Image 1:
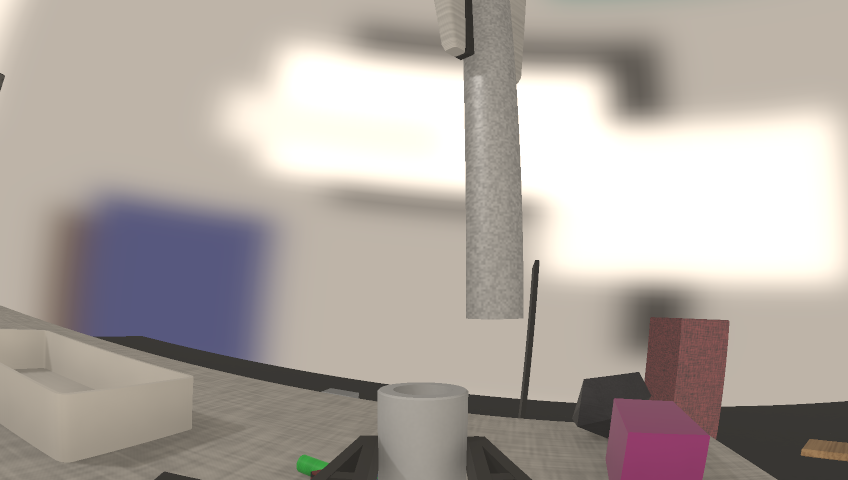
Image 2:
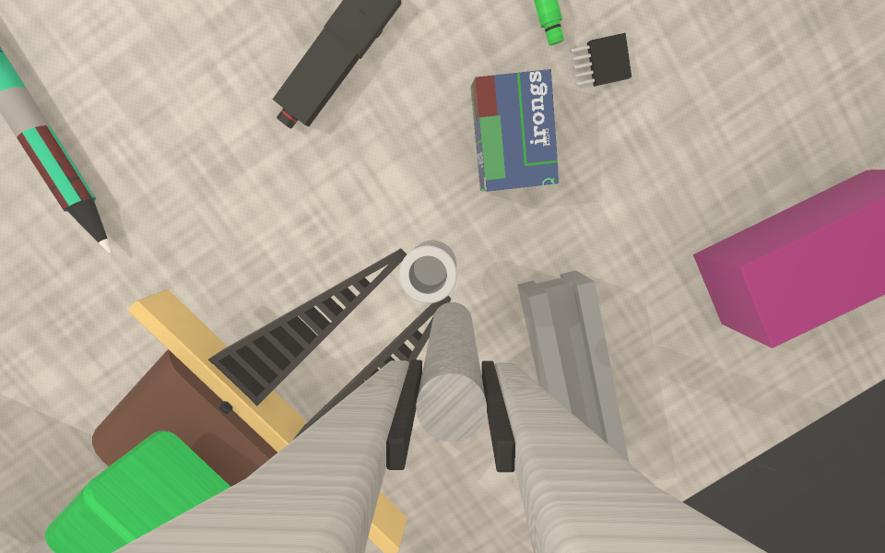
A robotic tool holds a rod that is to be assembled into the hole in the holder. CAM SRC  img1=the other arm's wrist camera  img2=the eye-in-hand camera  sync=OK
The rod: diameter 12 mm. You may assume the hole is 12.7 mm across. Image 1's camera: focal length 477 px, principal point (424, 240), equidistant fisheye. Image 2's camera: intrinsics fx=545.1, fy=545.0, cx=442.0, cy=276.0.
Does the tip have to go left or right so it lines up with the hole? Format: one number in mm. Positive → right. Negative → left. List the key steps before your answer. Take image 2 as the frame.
Tip at (452, 321), hole at (427, 274)
Gap along the axis ≈ 15.4 mm
Pushed straight in, it lands at (452, 312)
Its miss has a component of 24.7 px right
Scale that way ≈ 3.01 px/mm
Offset = 24.7 / 3.01 = 8.2 mm
Answer: -8.2
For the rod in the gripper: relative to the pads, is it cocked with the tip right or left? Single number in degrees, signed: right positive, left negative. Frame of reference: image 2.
0
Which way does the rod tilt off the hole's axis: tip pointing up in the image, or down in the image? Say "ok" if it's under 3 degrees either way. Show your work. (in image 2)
Tip at (452, 321)
50 mm back along its center line: (451, 367)
If it were straight, that would be at (451, 367)
The difference has a component of 0.0 px up in the image
At about 4.56 px/mm, that's 0.0 / 4.56 = 0.0 mm
Its back end leans asin(0.0 / 50) = 0° that way
Answer: ok
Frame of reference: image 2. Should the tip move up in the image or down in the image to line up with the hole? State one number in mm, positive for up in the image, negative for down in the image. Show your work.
Tip at (452, 321), hole at (427, 274)
Gap along the axis ≈ 15.4 mm
Pushed straight in, it lands at (452, 312)
Its miss has a component of 37.4 px down in the image
Scale that way ≈ 2.98 px/mm
Offset = 37.4 / 2.98 = 12.6 mm
Answer: +12.6
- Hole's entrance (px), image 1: (422, 389)
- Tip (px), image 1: (494, 318)
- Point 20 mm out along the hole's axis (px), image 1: (423, 296)
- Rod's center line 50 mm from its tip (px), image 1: (490, 91)
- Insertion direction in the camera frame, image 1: [-0.01, 0.99, -0.13]
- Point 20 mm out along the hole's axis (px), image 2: (424, 282)
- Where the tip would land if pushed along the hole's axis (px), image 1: (493, 391)
